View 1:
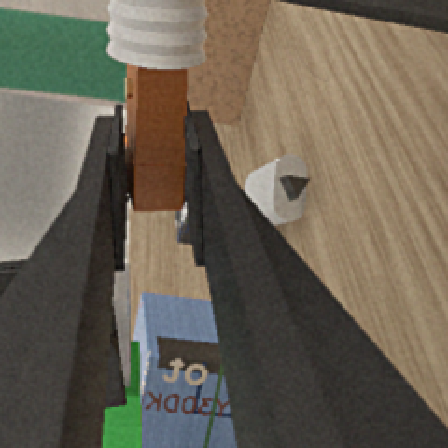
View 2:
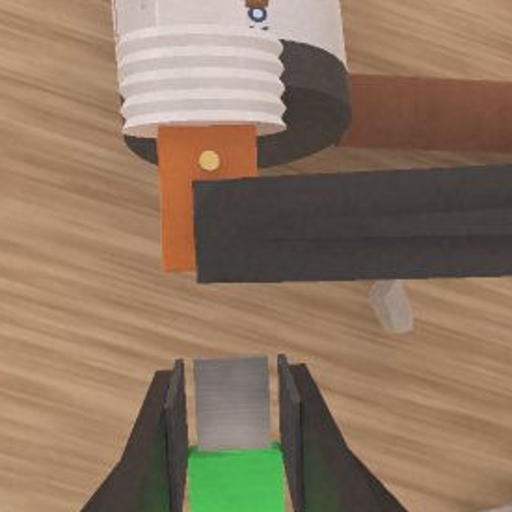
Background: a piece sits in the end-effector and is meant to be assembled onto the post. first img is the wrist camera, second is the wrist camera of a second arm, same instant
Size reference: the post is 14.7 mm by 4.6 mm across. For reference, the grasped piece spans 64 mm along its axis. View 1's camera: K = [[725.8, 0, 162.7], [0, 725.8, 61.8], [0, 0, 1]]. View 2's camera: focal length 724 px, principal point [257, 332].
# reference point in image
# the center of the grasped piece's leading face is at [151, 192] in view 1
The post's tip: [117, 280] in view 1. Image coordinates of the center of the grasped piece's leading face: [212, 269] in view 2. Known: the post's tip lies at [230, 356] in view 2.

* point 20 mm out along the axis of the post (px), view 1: [114, 184]
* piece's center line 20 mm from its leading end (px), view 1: [154, 94]
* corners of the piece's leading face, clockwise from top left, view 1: [122, 176], [168, 175], [184, 211], [132, 212]
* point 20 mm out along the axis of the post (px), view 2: [225, 255]
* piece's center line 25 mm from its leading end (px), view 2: [205, 146]
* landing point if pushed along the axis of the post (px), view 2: [216, 352]
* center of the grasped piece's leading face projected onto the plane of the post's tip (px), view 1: [152, 272]
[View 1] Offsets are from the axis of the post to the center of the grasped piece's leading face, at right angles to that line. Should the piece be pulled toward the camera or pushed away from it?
pulled
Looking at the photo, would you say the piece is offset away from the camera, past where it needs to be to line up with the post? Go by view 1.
Yes
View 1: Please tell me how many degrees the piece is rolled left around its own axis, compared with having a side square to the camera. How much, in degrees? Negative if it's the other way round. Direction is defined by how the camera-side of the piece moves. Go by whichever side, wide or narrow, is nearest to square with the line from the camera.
-8
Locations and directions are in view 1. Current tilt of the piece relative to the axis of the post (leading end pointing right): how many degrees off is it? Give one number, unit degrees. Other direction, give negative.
-2
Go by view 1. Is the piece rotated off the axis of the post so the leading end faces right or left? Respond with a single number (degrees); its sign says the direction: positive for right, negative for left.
-2
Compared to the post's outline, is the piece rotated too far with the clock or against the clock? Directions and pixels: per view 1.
against
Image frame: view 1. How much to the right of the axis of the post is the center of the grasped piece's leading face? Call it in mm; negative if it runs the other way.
7.2
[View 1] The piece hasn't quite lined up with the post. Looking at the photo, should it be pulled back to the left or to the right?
It should be pulled back to the left.
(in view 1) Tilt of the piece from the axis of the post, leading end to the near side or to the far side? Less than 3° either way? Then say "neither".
neither
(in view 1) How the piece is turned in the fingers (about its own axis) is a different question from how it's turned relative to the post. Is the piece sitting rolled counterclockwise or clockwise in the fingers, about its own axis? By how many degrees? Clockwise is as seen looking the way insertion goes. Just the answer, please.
7° counterclockwise
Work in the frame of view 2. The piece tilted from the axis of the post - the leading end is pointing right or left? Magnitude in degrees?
0°
